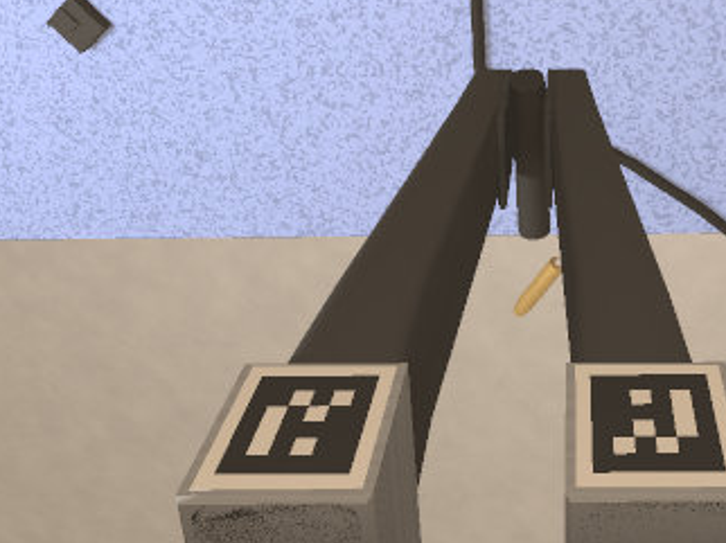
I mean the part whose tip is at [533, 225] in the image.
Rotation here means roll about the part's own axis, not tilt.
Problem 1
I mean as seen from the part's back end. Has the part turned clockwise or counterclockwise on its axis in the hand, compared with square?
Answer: counterclockwise
